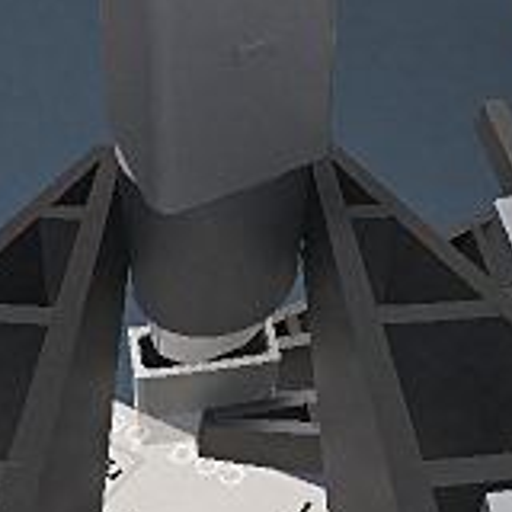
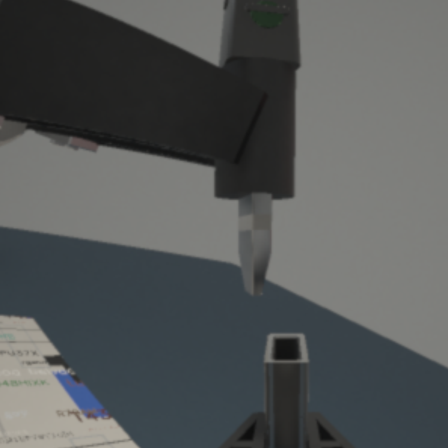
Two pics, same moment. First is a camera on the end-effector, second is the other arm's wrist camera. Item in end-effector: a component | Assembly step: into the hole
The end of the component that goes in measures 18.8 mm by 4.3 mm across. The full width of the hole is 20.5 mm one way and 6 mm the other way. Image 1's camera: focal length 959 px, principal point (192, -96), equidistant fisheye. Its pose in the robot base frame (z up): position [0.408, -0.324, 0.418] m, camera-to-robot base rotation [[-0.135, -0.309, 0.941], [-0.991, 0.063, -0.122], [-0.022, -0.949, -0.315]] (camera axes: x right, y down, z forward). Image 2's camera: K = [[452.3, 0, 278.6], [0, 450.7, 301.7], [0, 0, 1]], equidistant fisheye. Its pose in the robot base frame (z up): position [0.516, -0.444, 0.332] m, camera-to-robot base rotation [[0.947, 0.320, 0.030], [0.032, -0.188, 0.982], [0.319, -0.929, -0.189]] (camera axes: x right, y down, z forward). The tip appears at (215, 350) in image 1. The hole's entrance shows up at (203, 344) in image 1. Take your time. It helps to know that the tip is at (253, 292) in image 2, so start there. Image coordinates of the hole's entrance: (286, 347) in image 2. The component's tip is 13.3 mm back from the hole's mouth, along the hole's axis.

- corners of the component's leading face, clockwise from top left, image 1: (184, 355), (240, 333), (246, 344), (190, 366)
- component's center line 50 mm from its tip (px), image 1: (215, 144)
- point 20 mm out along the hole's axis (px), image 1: (207, 286)
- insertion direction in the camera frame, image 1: [-0.01, 0.80, 0.61]
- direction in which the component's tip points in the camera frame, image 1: [0.02, 0.81, 0.59]
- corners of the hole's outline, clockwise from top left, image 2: (274, 336), (297, 336), (300, 359), (272, 360)
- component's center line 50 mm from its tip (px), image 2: (256, 84)
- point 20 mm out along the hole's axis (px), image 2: (285, 264)
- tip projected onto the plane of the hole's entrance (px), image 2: (254, 347)
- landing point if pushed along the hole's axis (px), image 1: (212, 385)
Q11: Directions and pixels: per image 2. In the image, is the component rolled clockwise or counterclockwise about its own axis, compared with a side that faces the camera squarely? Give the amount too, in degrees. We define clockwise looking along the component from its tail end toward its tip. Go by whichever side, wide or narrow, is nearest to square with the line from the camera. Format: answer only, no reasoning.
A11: counterclockwise, 11 degrees
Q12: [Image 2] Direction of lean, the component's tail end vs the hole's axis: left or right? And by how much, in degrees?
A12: right, 1 degree
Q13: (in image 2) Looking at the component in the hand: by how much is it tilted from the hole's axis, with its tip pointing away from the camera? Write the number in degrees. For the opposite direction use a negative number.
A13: -2
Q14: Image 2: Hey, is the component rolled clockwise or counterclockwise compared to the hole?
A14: counterclockwise
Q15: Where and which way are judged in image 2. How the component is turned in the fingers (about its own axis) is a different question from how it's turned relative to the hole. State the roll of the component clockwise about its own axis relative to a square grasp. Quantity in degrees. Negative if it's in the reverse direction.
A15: -25
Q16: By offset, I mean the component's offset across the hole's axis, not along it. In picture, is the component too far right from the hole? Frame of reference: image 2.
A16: No
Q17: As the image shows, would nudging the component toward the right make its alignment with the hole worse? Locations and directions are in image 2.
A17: No
